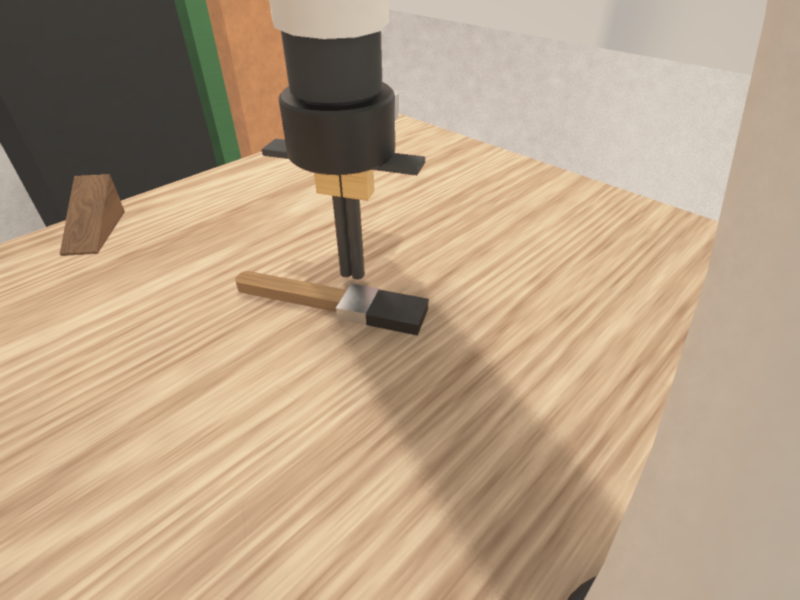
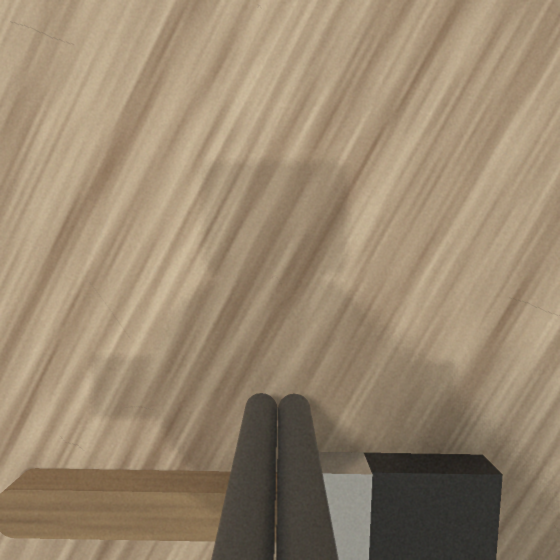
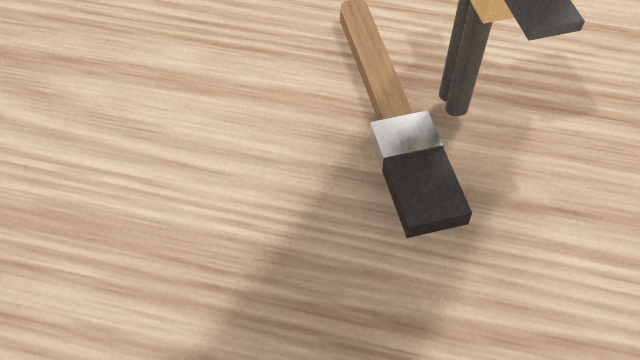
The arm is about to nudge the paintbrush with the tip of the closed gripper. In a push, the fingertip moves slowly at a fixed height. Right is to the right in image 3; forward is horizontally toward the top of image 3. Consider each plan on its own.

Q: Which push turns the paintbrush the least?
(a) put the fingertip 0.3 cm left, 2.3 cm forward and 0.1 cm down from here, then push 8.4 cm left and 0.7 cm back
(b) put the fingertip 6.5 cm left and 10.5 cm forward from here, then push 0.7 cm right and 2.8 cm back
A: (b)

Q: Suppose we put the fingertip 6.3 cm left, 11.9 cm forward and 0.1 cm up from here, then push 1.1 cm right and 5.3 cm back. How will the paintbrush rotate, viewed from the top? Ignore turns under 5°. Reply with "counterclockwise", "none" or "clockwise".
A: none

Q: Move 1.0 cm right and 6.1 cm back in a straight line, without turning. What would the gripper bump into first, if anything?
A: Nothing

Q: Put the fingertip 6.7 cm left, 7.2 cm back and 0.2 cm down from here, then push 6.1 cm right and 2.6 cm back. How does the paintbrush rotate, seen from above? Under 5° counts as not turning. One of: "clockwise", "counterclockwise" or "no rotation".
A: counterclockwise

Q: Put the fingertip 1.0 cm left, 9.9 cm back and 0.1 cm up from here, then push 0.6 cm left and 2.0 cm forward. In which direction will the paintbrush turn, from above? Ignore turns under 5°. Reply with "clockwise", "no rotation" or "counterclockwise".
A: no rotation

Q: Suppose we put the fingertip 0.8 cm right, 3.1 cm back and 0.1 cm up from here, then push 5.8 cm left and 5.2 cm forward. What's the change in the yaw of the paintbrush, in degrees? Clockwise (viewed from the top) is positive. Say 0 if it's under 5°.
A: -6

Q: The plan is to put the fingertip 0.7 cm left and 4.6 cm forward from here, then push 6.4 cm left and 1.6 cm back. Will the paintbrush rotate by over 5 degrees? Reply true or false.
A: true
